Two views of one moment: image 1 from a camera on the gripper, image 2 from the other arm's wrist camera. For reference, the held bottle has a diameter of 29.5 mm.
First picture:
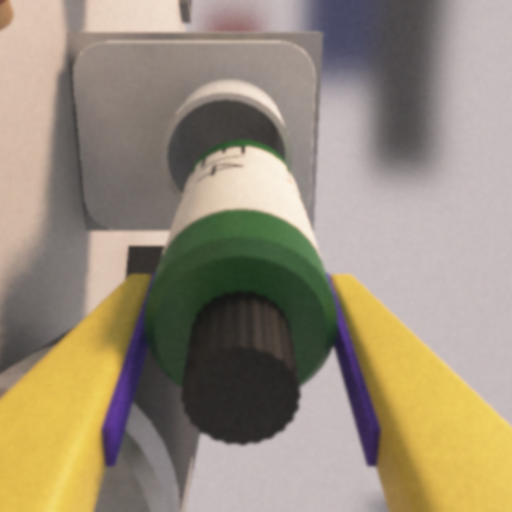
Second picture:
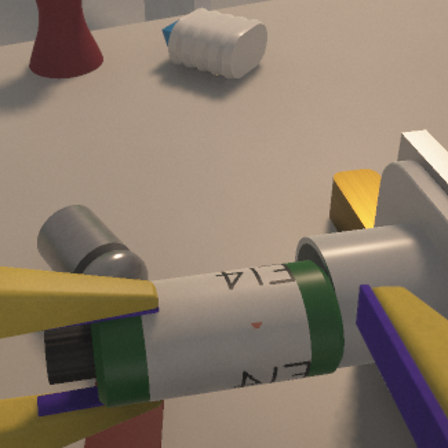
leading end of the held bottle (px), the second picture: [325, 314]
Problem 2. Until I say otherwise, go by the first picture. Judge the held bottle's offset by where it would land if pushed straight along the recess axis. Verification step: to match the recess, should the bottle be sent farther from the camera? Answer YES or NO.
NO
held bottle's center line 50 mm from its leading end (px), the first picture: [240, 287]
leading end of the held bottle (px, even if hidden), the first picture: [240, 189]
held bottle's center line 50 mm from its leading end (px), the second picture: [141, 341]
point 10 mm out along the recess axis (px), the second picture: [281, 306]
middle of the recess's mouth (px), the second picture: [316, 301]
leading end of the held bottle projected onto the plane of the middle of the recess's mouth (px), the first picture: [240, 188]
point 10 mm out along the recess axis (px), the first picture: [225, 169]
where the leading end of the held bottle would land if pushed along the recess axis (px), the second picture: [328, 313]
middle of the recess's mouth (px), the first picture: [226, 158]
